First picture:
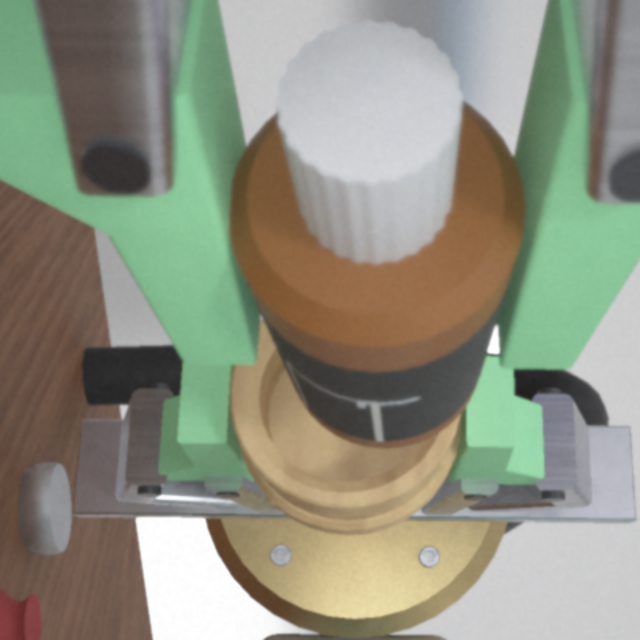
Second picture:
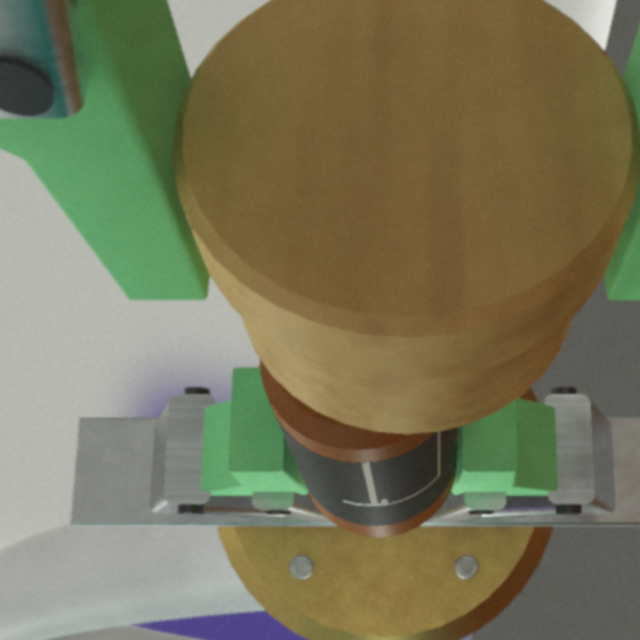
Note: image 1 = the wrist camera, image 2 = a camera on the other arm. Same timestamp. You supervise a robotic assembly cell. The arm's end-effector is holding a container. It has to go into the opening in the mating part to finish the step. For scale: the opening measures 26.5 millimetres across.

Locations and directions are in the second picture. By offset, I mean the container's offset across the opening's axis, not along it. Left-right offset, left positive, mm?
6 mm
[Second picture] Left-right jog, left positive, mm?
-6 mm
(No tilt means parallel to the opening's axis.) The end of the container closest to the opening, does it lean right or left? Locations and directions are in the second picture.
It leans left.
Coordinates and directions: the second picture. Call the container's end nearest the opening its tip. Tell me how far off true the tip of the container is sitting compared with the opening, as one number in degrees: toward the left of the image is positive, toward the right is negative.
2°
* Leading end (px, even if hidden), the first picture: [385, 359]
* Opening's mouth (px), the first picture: [346, 391]
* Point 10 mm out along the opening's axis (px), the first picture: [343, 371]
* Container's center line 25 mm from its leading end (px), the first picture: [380, 281]
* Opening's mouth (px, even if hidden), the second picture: [407, 279]
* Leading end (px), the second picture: [359, 347]
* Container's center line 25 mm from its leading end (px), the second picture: [373, 426]
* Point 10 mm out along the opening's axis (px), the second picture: [407, 325]
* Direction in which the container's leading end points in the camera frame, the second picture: [-0.03, -0.43, -0.90]
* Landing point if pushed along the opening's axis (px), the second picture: [352, 279]
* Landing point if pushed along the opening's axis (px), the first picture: [384, 392]
